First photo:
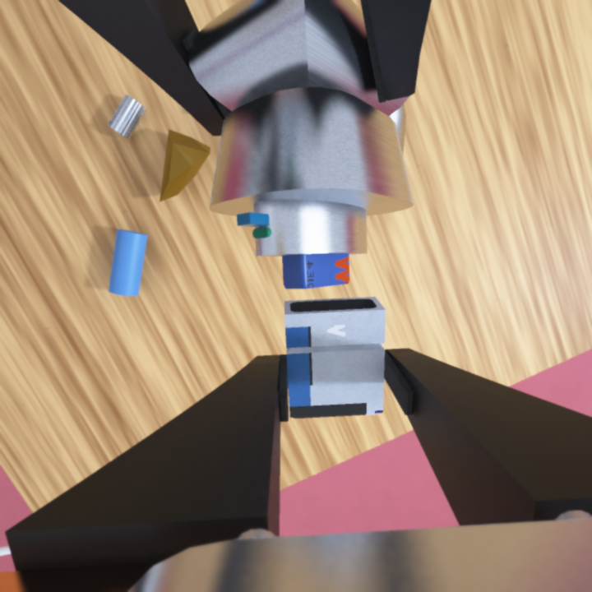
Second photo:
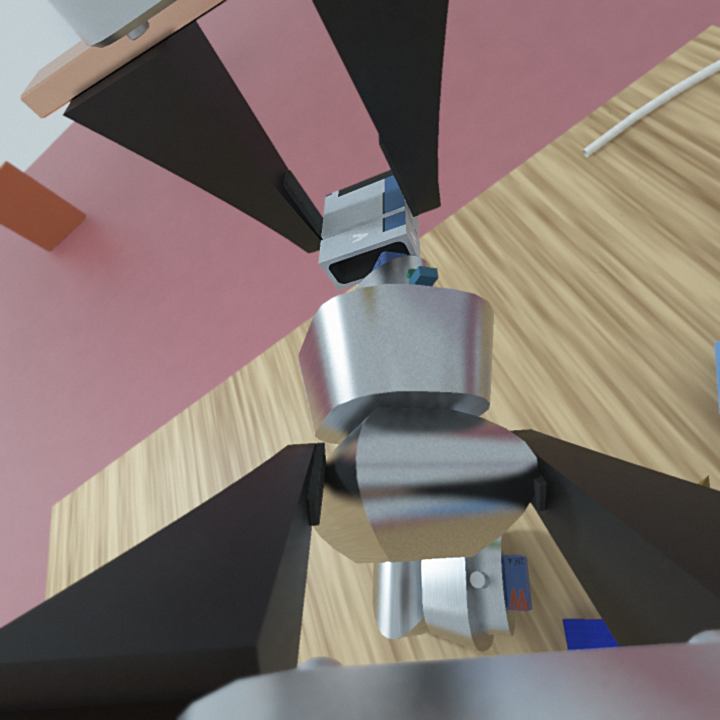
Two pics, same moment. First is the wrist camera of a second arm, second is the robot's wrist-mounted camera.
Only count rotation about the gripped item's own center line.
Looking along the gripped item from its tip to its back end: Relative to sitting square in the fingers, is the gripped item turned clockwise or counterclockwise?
counterclockwise
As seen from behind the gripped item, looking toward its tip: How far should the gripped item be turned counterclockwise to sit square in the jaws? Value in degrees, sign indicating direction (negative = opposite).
+17
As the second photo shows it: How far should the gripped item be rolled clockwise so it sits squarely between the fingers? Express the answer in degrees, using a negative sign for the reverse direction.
-17
